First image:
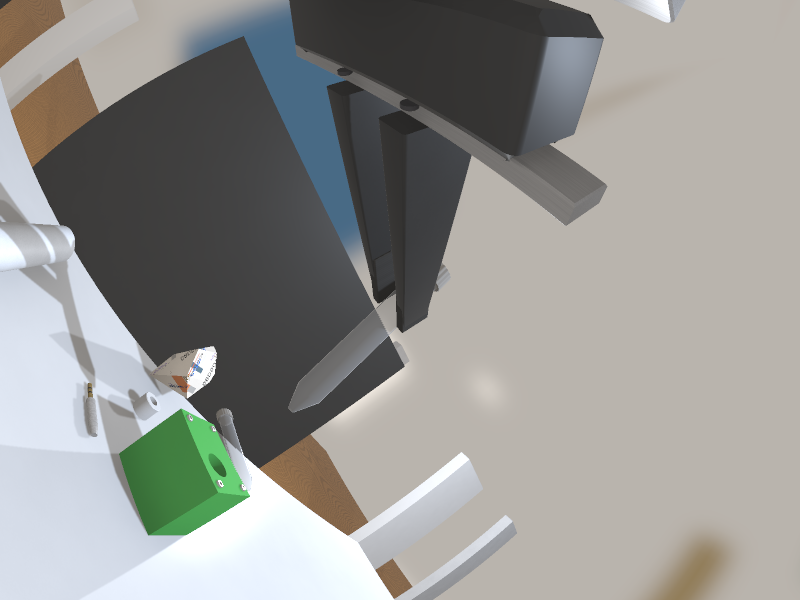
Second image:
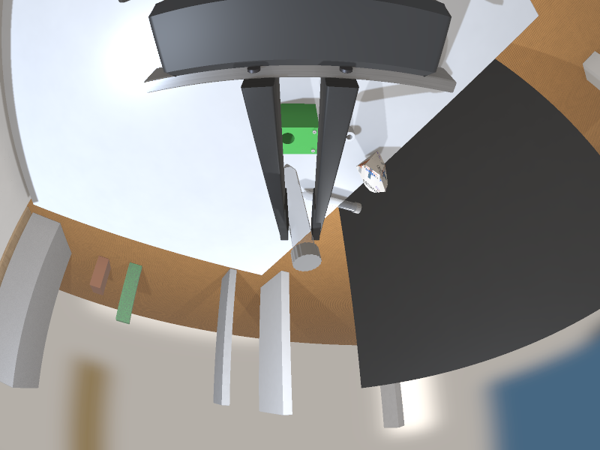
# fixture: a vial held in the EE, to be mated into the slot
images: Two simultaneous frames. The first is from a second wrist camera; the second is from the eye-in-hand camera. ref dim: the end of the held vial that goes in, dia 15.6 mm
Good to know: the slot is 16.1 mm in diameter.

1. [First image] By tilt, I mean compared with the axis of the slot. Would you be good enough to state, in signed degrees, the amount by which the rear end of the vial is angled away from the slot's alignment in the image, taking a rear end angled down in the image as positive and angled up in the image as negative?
-8.9°

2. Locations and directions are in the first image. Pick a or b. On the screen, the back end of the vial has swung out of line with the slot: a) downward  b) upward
b

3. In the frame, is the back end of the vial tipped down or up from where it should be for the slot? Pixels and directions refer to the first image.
up

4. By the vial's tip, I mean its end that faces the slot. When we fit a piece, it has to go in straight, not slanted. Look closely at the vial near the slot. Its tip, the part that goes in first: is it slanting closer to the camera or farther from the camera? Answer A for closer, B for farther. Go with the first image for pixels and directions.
B

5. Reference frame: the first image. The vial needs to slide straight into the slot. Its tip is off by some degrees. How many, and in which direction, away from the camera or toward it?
3.9 degrees, away from the camera.

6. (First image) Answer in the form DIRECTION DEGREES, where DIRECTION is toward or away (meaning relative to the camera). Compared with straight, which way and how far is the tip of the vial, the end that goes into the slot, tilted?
away 3.9

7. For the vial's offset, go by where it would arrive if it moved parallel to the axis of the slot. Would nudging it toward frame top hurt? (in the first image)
Yes

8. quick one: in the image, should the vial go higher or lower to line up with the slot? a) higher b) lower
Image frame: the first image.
b

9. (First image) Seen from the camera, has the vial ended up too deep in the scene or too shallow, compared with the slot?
Too shallow

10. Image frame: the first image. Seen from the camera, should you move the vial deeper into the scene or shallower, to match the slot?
Deeper

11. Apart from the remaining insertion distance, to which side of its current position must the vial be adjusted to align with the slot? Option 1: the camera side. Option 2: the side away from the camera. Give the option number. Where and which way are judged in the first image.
2
